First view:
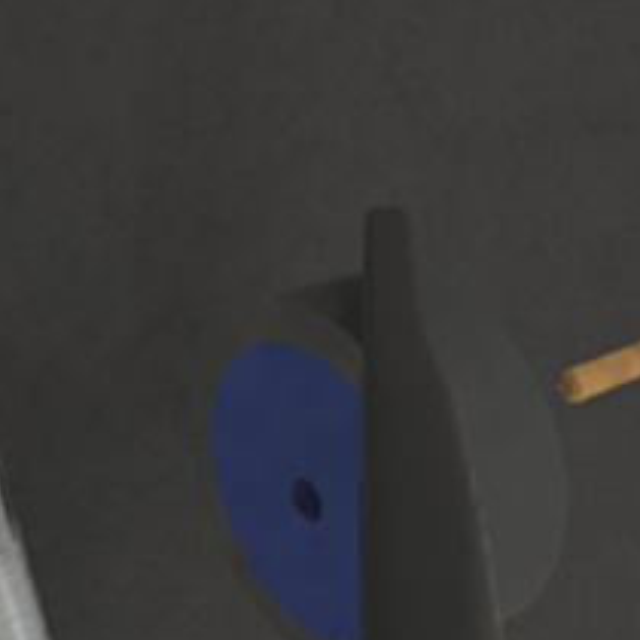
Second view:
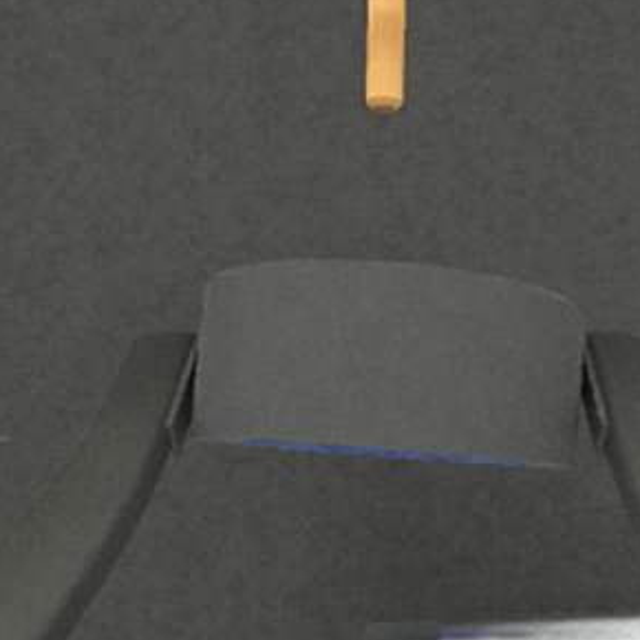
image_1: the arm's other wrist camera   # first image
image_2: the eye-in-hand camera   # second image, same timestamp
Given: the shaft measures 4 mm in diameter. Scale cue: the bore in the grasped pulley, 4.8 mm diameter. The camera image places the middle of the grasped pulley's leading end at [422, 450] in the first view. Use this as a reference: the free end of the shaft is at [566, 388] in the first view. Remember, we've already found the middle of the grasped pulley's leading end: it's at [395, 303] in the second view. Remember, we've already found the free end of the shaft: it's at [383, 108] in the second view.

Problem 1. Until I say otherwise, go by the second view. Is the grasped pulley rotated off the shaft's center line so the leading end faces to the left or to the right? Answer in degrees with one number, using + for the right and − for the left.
3
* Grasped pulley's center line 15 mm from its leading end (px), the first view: [319, 494]
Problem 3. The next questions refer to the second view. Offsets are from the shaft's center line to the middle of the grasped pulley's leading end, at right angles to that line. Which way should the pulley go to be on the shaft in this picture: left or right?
left
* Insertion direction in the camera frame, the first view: [0.76, -0.29, 0.58]
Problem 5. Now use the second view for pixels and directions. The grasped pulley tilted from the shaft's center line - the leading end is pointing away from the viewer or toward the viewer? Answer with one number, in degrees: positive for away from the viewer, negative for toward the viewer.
5
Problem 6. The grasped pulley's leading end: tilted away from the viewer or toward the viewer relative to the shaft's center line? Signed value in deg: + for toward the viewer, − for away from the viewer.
-5
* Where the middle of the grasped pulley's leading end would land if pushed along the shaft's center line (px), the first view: [555, 396]
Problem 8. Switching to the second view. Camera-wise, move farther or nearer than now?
Nearer
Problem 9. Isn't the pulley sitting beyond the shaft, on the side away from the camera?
Yes
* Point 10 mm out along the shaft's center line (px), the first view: [506, 411]
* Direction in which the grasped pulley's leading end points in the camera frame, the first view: [0.70, -0.29, 0.66]
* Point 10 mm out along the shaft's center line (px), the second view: [381, 198]
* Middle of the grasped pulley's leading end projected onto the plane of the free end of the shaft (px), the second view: [401, 112]
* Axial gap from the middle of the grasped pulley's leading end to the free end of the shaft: 21.4 mm
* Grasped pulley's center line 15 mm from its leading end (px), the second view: [385, 437]
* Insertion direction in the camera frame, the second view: [0.03, -1.00, 0.02]
